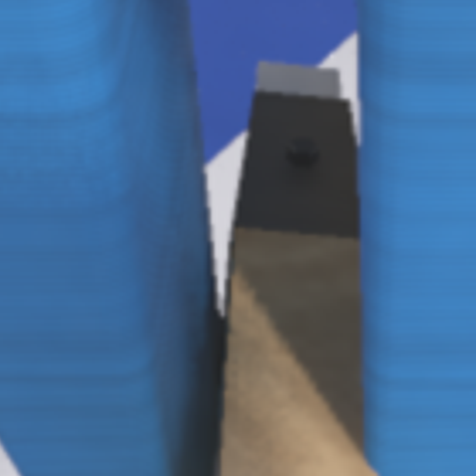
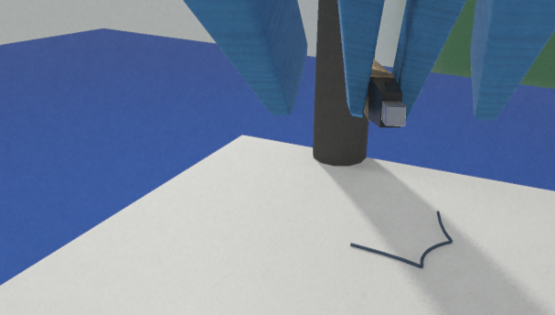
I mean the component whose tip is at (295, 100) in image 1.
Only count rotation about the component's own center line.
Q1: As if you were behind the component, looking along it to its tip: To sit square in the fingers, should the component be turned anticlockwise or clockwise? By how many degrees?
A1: anticlockwise, 8°
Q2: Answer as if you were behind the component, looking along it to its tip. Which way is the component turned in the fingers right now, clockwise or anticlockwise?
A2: clockwise
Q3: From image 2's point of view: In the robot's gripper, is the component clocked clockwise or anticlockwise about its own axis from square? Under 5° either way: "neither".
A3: anticlockwise
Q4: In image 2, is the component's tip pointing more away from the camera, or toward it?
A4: toward
